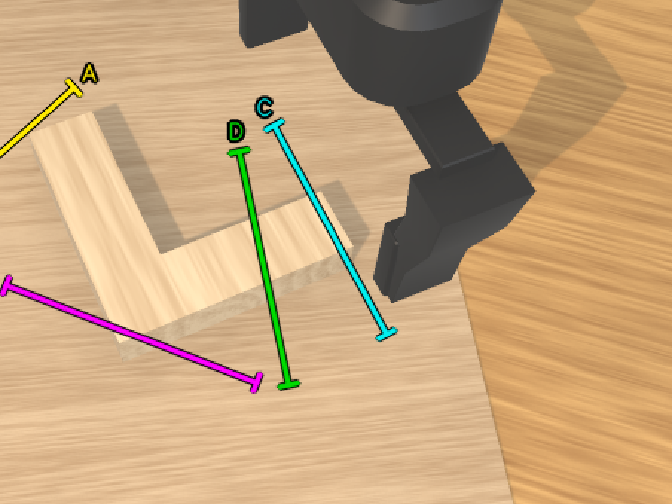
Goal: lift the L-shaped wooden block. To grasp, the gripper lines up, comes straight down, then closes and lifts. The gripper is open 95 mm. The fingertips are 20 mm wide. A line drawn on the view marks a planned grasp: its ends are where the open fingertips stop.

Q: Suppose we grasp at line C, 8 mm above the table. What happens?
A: It's held firmly, and lifts cleanly.
